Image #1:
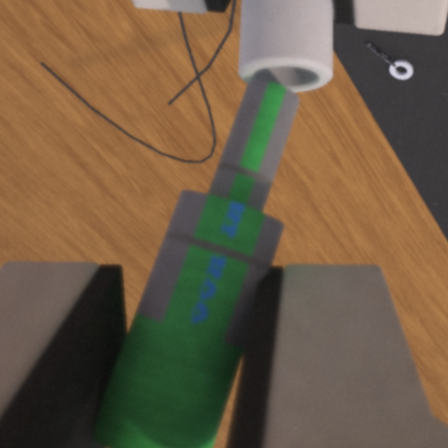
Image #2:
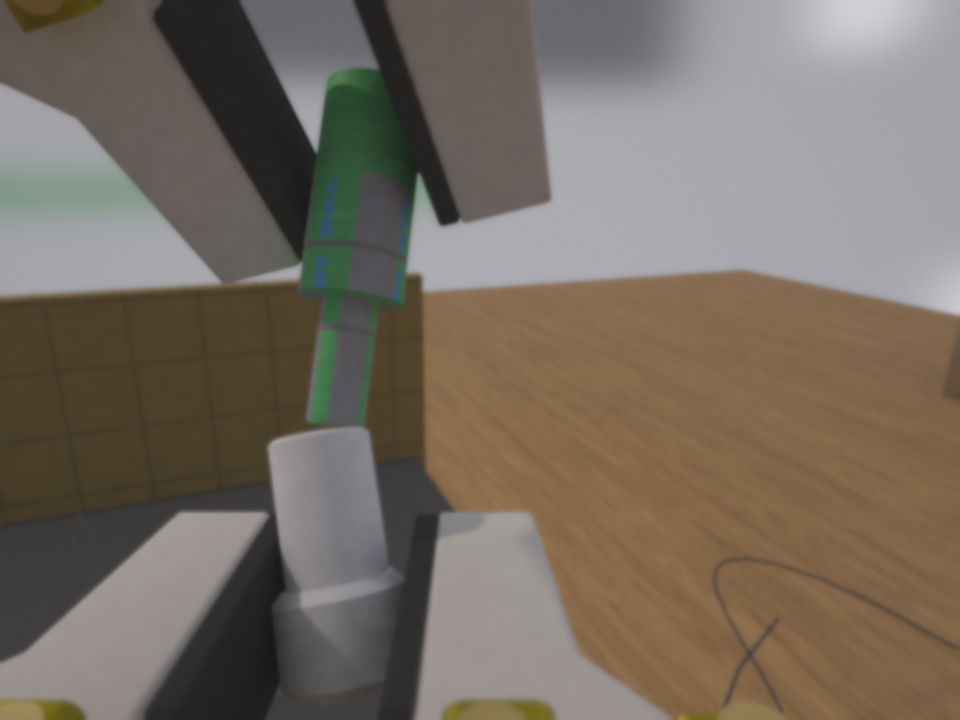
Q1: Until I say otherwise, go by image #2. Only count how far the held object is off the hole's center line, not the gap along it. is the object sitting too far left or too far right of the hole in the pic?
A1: too far right
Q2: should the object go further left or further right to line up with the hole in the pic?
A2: further left
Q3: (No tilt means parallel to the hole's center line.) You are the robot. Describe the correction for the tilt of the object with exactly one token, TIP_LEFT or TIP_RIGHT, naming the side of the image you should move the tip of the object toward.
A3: TIP_RIGHT
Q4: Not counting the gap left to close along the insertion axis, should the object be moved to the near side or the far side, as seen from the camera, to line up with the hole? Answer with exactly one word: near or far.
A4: near
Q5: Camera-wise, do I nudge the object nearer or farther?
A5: nearer
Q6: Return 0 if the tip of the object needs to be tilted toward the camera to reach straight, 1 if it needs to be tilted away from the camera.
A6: 0
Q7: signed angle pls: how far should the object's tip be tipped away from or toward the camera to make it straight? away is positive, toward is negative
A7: -8°
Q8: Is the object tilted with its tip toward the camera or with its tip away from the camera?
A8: It's tilted 8° with its tip away from the camera.
